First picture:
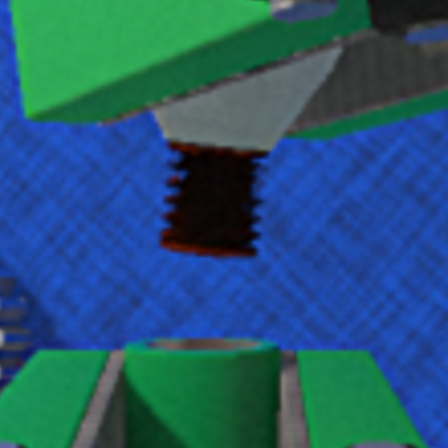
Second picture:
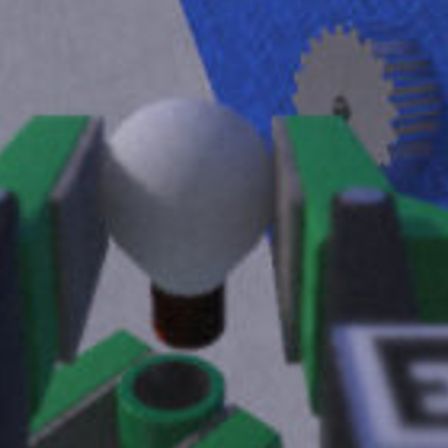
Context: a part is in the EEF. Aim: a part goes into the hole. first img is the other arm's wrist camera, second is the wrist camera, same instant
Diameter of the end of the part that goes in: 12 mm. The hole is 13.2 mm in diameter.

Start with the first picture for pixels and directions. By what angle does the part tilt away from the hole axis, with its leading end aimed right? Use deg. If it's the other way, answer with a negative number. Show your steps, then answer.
Leading end at [208, 251]
10 mm back along its center line: [216, 162]
If it were straight, that would be at [207, 161]
The difference has a component of 9.1 px right
At about 8.88 px/mm, that's 9.1 / 8.88 = 1.0 mm
Its rear end leans asin(1.0 / 10) = 6° that way, so its leading end points left
Final answer: -6

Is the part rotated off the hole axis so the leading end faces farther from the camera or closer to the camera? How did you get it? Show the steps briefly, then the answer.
If it were straight, the part would be seen about 89° from end-on
It's seen about 83° from end-on
Its rear end leans 89 - 83 = 6° closer to the camera, so its leading end points farther from the camera
Final answer: Farther

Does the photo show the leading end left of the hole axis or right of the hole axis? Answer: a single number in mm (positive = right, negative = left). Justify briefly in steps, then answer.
Leading end at [208, 251], hole at [202, 344]
Gap along the axis ≈ 10.3 mm
Pushed straight in, it lands at [208, 341]
Its miss has a component of 6.6 px right
Scale that way ≈ 8.73 px/mm
Offset = 6.6 / 8.73 = 0.8 mm
Final answer: 0.8

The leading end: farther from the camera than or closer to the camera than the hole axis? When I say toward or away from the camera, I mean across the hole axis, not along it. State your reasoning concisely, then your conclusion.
The first picture: leading end at [208, 251], hole at [202, 344]
The second picture: leading end at [188, 326], hole at [171, 384]
Let g be the gap along the axis, d the offset away from the first picture's camera, and s the offset to the right in the first picture
s ≈ 0.8 mm
In the first picture it looks 10.6 mm out along the axis: 1.0 g + 0.1 d = 10.6
In the second picture it looks 3.0 mm across the axis (right is positive): 0.74 d + 0.67 s = 3.0
Solving: g = 10.3 mm, d = 3.3 mm
Final answer: Farther
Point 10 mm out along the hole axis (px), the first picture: [201, 254]
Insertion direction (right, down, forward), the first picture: [0.00, 0.98, 0.18]
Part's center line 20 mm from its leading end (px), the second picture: [187, 227]
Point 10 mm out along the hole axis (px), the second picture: [170, 335]
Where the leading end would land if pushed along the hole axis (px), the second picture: [189, 377]
